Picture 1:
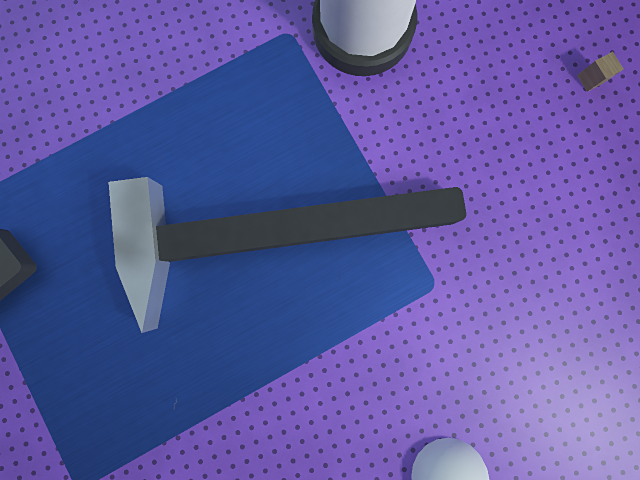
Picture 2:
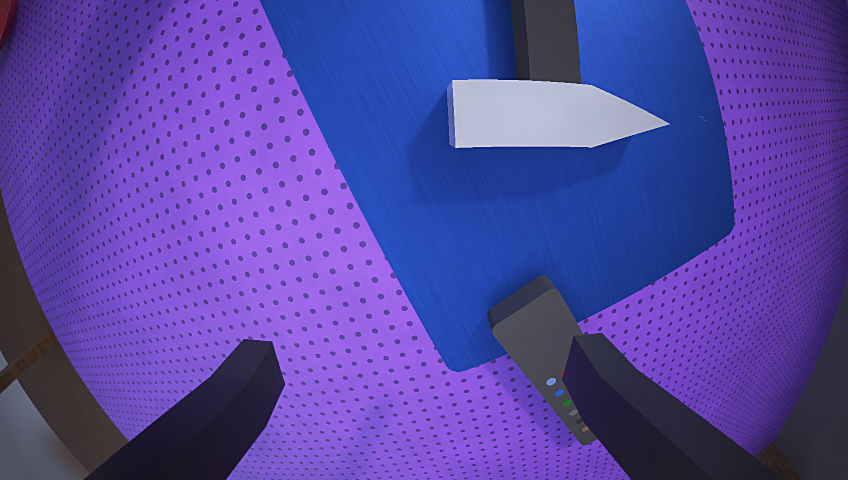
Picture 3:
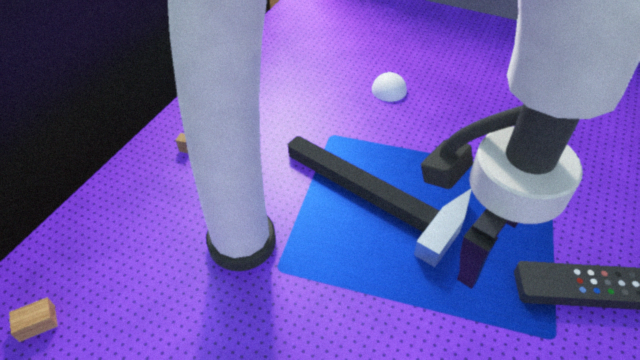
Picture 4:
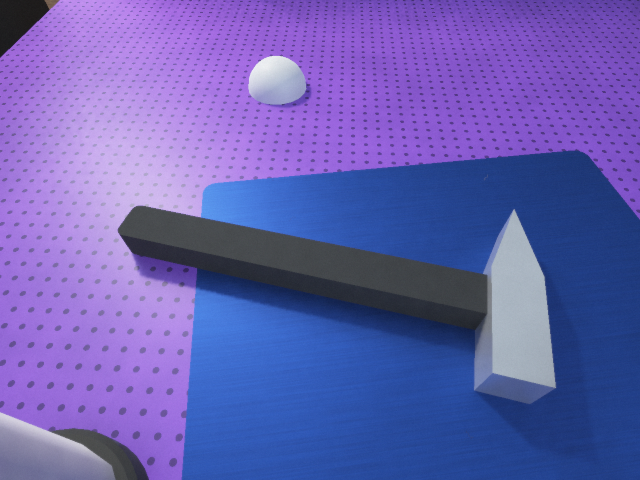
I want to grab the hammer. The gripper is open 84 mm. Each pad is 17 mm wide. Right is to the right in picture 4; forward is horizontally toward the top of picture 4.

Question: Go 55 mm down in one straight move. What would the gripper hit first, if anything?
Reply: Nothing
